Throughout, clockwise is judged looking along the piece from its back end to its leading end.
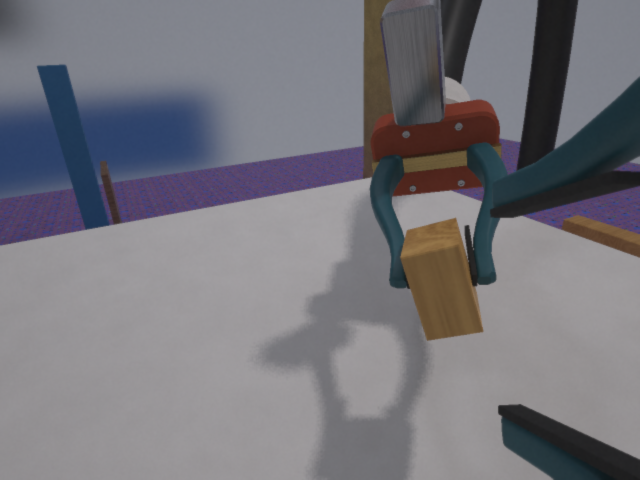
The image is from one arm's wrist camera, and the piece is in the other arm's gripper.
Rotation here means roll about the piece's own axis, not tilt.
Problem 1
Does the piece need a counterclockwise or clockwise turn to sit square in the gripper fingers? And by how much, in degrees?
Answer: 11° counterclockwise
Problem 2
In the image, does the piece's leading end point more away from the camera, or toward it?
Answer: Toward
